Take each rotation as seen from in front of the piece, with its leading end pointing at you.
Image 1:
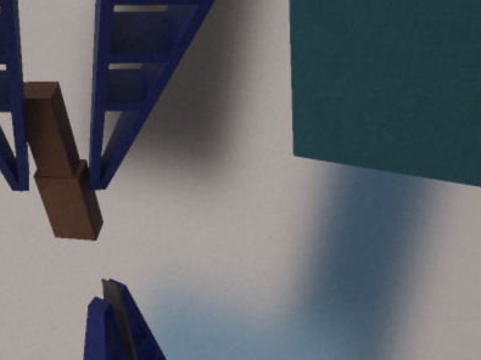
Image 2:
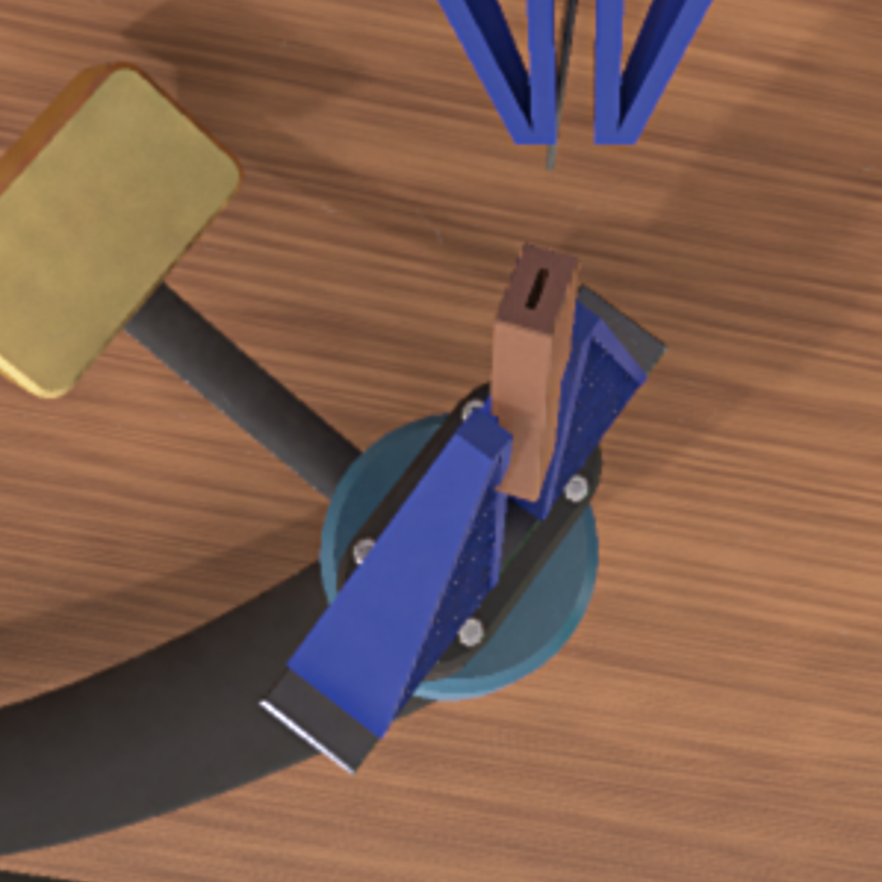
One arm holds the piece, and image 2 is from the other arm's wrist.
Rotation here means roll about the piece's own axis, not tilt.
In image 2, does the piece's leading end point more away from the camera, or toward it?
toward
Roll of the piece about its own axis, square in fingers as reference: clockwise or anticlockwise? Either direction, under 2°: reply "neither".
anticlockwise
